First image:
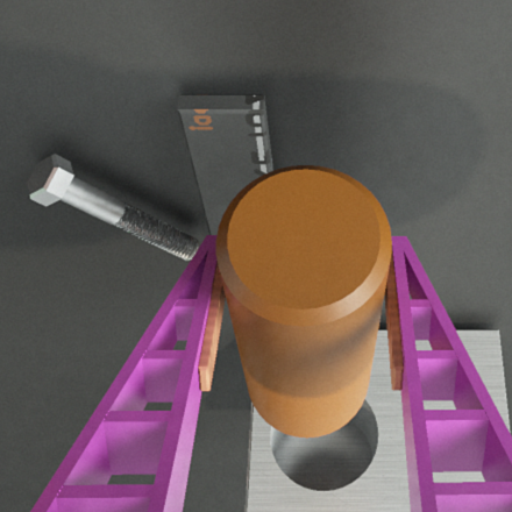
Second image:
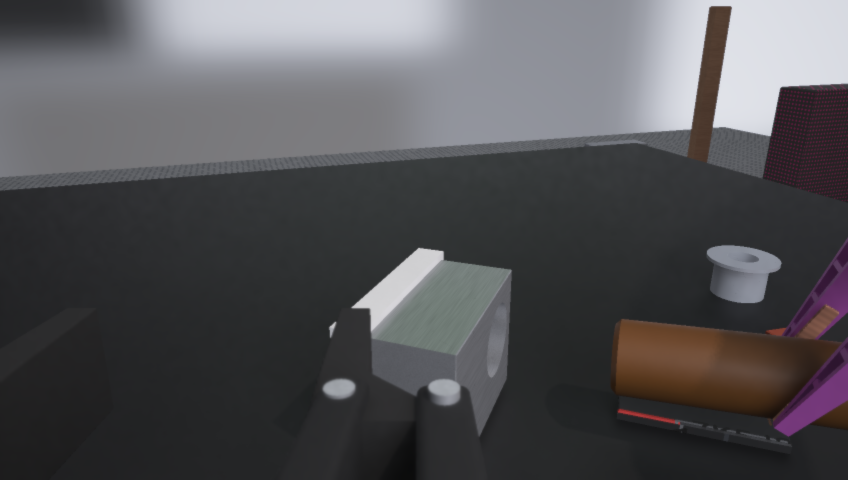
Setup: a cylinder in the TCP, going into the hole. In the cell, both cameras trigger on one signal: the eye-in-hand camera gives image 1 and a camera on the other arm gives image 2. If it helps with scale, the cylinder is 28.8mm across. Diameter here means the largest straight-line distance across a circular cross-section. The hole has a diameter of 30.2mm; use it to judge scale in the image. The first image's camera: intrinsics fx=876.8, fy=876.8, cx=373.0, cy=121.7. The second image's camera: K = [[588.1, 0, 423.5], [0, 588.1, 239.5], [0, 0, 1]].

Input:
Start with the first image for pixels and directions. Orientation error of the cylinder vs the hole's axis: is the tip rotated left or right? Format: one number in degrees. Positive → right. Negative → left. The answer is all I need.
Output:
0
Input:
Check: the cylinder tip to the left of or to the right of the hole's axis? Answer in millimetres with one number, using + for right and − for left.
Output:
-4.0
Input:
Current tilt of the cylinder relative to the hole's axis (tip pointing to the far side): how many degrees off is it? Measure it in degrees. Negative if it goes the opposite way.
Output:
4
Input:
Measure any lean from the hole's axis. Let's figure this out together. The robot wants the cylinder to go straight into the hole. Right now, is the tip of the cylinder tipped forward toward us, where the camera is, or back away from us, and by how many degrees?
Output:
Back away from us, 4 degrees.
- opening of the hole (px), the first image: (324, 434)
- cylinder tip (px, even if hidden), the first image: (308, 377)
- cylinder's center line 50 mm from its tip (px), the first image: (306, 300)
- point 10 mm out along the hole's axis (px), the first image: (324, 423)
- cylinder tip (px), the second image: (613, 356)
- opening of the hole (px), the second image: (497, 339)
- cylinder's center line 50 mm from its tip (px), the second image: (762, 375)
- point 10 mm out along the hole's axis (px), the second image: (521, 344)
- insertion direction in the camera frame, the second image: [-0.93, -0.12, 0.35]
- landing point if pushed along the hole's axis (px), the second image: (499, 335)
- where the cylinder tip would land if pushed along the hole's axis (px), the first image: (310, 433)
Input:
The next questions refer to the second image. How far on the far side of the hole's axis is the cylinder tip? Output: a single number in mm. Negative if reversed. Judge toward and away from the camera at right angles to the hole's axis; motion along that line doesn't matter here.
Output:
3.6
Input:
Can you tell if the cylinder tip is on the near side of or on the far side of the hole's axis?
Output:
far side
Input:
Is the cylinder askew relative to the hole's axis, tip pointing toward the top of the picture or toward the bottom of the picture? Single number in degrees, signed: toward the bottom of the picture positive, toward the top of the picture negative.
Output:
3
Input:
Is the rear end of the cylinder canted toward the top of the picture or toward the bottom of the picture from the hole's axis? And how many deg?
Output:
up, 3 degrees
